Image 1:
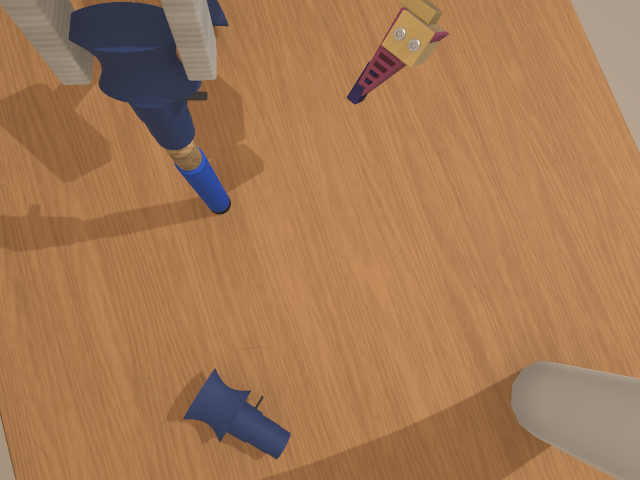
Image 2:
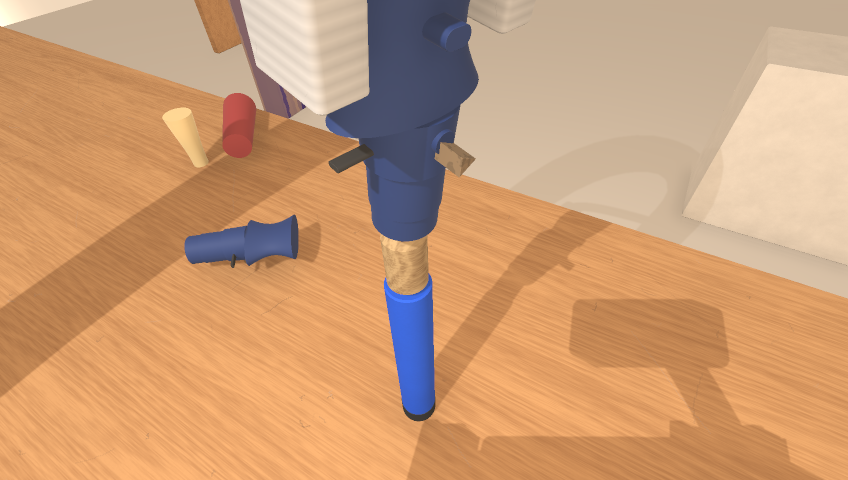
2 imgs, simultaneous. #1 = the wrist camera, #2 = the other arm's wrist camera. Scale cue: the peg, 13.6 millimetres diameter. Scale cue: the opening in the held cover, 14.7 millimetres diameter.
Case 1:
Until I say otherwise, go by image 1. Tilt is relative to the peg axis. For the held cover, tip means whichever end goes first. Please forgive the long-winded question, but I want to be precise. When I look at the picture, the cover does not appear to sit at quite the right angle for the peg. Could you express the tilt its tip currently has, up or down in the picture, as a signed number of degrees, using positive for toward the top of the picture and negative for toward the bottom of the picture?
-7°
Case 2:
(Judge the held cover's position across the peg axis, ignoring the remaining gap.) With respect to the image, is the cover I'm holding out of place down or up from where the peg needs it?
up
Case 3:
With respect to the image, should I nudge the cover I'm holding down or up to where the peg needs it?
down
